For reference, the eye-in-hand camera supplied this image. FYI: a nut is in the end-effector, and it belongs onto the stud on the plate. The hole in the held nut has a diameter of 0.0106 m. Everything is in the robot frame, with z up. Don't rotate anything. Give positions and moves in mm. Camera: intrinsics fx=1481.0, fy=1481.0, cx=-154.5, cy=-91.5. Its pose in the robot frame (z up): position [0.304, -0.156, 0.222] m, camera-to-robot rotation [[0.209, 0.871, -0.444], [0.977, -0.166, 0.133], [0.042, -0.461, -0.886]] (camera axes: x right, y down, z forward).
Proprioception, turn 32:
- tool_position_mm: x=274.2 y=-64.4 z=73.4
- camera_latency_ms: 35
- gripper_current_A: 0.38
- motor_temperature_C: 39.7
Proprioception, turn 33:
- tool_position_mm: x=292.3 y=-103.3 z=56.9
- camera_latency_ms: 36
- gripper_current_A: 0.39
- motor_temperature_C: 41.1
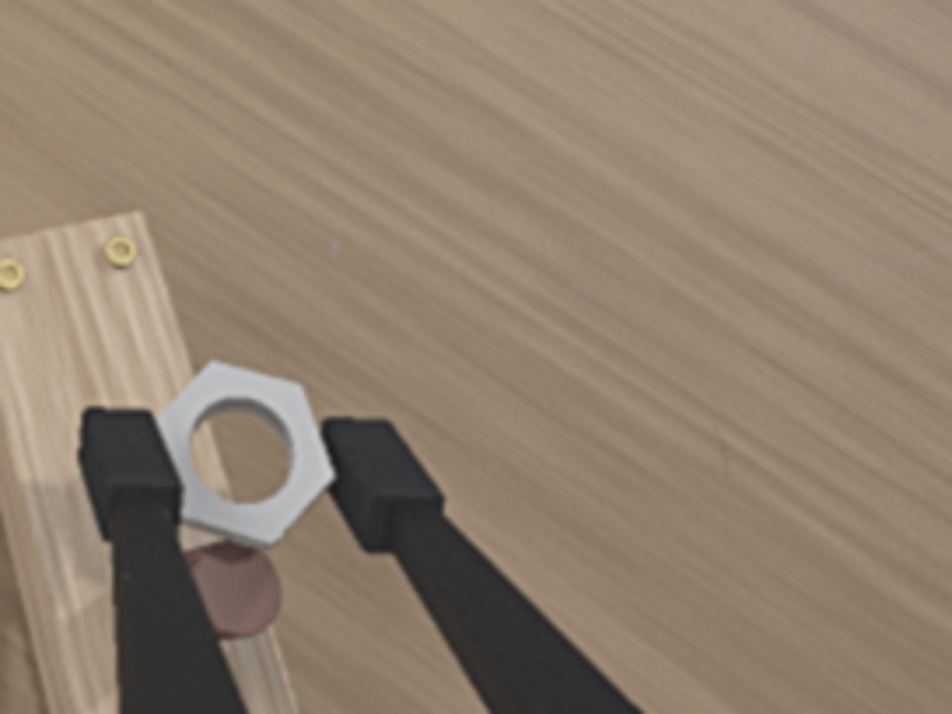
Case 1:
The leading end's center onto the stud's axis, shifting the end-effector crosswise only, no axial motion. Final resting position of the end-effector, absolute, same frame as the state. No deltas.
x=304.1 y=-105.9 z=56.9
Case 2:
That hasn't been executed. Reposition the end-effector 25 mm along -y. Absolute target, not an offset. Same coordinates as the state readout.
x=292.3 y=-128.3 z=56.9
